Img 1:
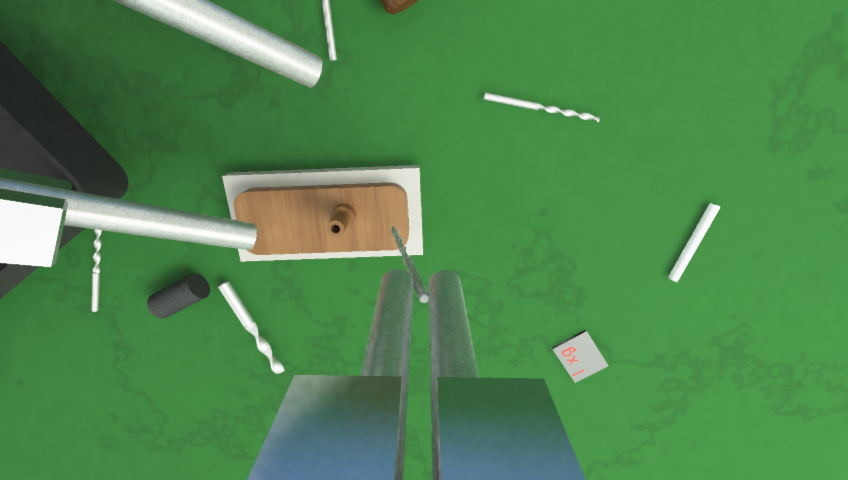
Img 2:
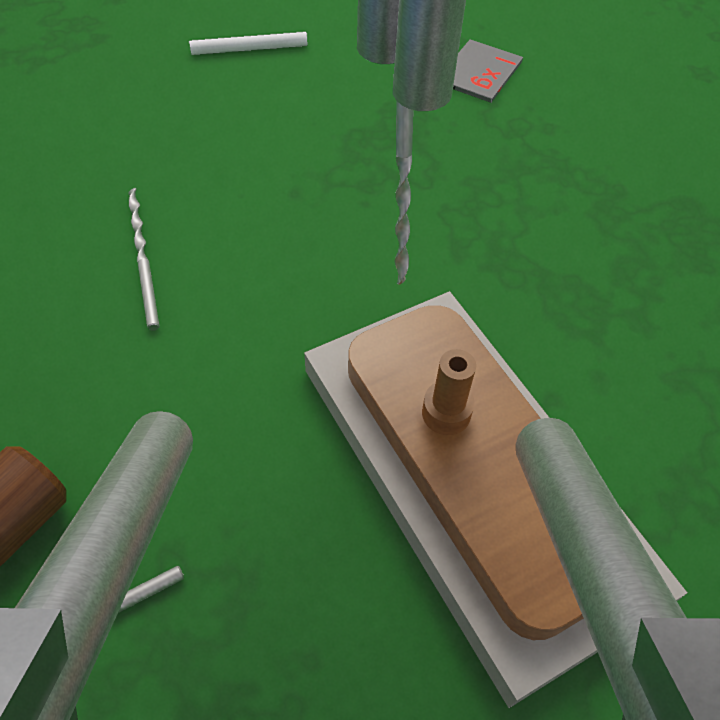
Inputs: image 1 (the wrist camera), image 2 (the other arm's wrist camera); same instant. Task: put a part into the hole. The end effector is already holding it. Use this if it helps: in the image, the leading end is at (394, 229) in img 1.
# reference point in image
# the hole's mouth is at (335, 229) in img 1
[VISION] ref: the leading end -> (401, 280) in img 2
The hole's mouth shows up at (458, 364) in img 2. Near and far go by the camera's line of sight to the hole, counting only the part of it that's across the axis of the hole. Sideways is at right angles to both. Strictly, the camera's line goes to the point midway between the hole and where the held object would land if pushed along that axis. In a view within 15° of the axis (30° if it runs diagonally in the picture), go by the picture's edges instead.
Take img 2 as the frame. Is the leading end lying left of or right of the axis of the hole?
Left

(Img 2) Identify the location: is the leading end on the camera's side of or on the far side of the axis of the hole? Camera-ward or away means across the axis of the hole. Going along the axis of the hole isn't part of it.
Far side

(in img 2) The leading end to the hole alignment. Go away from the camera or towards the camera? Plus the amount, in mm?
Towards, 22 mm

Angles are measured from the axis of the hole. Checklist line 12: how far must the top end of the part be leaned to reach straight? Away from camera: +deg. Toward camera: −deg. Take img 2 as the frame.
-13.1°

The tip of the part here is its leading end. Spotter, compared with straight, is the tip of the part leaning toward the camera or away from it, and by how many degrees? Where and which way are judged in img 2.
Toward the camera, 13.1°
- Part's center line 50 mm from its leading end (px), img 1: (417, 283)
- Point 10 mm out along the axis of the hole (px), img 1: (330, 236)
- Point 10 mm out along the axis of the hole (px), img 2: (464, 338)
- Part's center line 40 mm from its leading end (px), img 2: (404, 125)
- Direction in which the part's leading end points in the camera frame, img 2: [0.02, 0.75, 0.66]
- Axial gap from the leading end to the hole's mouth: 1 mm
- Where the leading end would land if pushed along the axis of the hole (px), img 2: (401, 282)
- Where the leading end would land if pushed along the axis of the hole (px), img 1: (394, 228)

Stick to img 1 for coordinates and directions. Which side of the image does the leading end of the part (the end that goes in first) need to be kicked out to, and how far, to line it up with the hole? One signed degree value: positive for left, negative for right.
-13.8°
